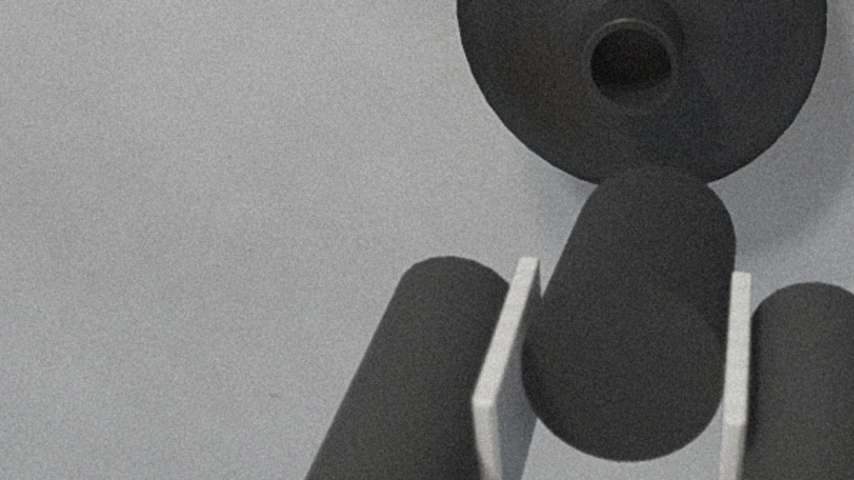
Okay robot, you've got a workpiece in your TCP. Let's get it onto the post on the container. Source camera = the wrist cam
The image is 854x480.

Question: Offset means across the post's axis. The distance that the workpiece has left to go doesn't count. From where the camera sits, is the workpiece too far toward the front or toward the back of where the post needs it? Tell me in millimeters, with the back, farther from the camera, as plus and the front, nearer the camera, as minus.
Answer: +6.6 mm
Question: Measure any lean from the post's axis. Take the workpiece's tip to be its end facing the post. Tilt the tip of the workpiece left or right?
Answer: Left
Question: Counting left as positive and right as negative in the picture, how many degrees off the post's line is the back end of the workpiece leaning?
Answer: 3°
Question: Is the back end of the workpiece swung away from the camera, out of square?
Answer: No
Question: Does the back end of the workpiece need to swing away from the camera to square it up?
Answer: Yes
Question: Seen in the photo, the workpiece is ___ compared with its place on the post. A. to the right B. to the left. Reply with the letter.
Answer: A
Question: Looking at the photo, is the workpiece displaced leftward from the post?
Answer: No
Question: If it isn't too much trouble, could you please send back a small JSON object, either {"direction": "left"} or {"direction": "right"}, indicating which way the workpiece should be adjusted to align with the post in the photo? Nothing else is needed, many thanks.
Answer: {"direction": "left"}
